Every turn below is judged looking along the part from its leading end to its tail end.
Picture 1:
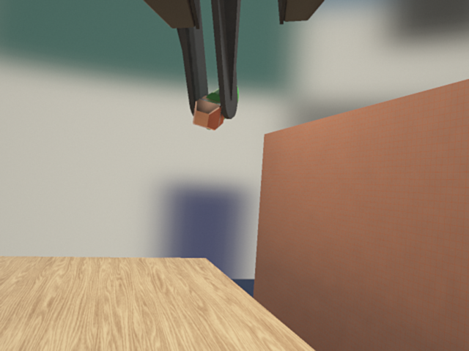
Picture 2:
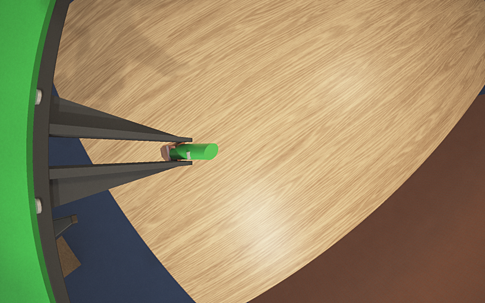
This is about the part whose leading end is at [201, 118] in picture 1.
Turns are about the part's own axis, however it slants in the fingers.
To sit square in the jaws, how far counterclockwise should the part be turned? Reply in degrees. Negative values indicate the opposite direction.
15
